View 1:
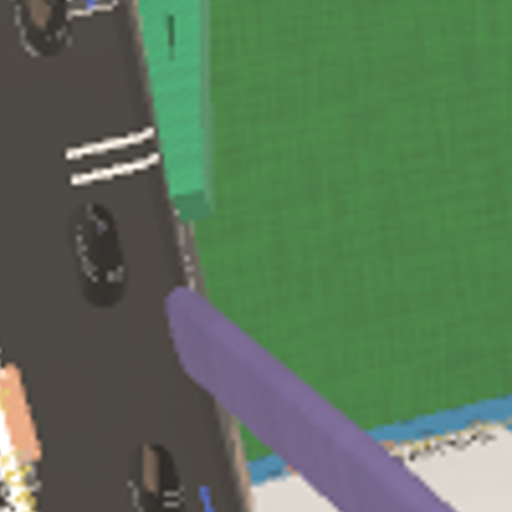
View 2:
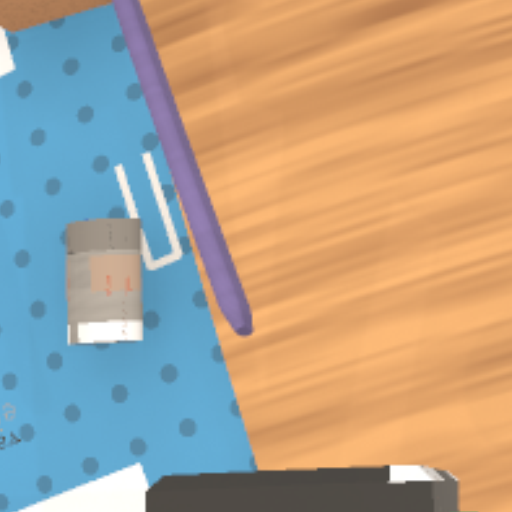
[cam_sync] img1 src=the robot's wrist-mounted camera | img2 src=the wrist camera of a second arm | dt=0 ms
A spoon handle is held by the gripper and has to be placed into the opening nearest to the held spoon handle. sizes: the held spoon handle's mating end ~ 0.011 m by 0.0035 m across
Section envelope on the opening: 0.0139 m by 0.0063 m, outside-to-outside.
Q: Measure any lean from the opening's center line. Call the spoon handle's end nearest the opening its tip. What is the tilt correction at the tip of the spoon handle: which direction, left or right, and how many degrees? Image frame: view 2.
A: Left, 19°
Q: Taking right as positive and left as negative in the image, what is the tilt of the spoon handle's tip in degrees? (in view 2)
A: 19°
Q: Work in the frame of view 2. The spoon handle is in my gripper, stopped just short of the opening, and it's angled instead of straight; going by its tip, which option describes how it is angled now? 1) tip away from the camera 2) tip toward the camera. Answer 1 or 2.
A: 2
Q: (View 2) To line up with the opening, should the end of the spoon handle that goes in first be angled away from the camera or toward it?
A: away
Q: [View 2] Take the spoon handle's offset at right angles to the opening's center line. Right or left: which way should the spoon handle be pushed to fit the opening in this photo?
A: It should be pushed to the right.
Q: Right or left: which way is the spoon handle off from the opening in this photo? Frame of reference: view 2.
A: It's off to the left.
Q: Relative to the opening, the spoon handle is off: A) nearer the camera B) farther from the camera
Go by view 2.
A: B
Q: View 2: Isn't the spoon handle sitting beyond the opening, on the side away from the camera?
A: Yes
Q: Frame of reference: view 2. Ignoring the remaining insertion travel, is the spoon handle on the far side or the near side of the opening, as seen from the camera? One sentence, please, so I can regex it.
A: It is on the far side.
